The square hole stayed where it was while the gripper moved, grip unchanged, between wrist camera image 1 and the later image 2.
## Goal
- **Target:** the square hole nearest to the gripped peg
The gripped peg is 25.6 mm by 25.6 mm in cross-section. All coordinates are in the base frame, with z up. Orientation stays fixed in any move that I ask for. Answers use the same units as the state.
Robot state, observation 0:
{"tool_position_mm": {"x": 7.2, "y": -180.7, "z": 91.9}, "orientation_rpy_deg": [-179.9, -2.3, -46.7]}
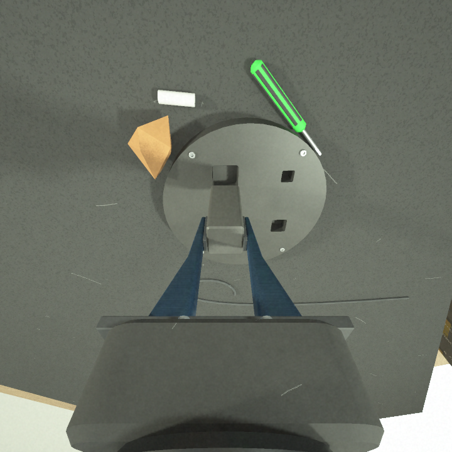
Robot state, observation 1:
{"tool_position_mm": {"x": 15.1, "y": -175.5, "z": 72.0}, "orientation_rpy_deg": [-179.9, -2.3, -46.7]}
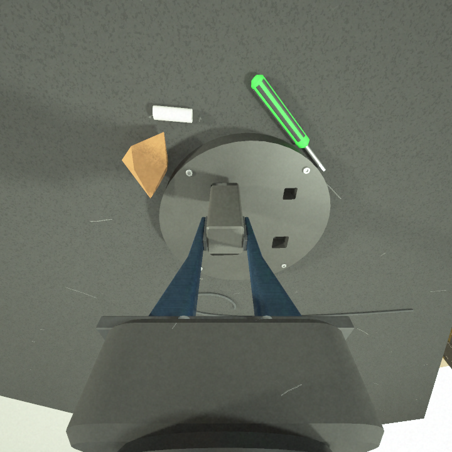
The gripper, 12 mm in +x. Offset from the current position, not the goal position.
{"x": 12.0, "y": 0.0, "z": 0.0}

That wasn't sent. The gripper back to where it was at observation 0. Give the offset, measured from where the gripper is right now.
{"x": -7.9, "y": -5.2, "z": 19.9}
